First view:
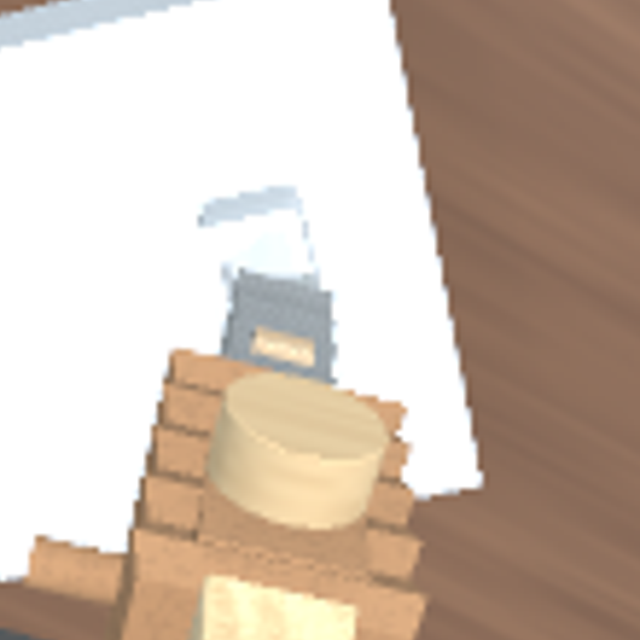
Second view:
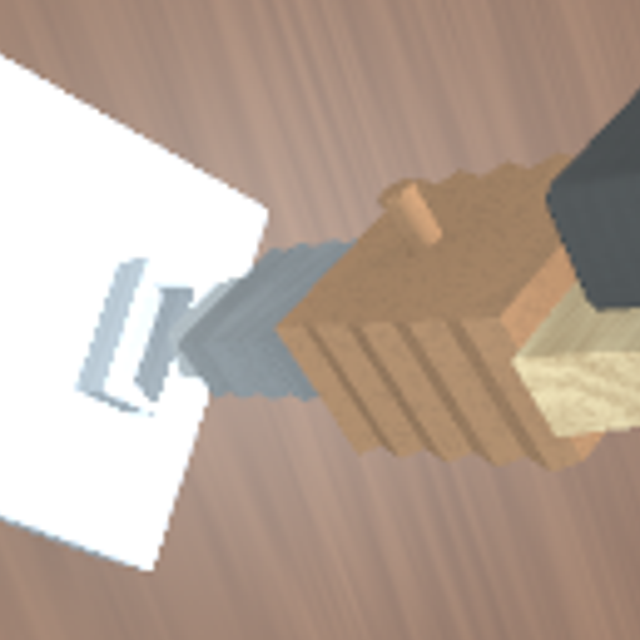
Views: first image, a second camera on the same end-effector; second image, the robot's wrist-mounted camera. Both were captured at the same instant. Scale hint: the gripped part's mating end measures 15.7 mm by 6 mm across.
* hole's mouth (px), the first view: (269, 315)
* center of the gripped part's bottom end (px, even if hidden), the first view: (264, 342)
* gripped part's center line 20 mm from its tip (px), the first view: (255, 445)
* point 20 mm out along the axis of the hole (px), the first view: (264, 409)
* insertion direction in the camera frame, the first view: [-0.02, -0.59, 0.81]
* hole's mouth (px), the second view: (156, 336)
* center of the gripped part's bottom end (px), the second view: (206, 323)
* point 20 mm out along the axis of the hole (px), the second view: (248, 335)
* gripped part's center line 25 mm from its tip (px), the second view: (338, 316)
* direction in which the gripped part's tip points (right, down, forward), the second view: [-0.49, 0.01, 0.87]
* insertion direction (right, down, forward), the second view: [-0.49, 0.00, 0.87]
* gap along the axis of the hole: 10.2 mm
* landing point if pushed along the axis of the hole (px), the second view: (162, 324)
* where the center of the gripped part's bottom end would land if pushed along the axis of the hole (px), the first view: (266, 298)
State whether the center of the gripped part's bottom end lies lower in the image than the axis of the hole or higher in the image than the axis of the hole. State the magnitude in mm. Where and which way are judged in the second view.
1.6 mm higher
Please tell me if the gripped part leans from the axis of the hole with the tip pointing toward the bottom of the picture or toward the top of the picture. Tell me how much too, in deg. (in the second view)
1° down
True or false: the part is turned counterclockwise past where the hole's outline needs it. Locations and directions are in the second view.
False
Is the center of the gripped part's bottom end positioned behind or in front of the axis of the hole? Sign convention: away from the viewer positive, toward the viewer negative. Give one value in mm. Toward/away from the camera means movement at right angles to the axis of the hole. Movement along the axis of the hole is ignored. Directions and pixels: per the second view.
0.9
